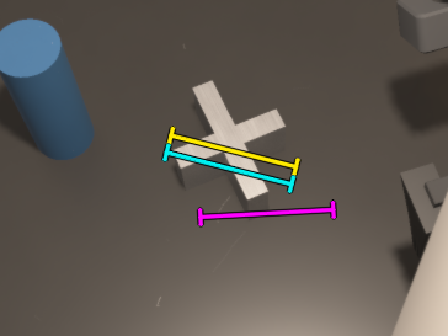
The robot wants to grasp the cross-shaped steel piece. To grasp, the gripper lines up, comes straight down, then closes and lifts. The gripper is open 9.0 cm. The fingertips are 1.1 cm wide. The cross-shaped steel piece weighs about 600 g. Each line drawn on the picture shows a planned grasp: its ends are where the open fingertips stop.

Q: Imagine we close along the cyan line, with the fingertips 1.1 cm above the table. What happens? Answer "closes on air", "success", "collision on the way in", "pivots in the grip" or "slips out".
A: success
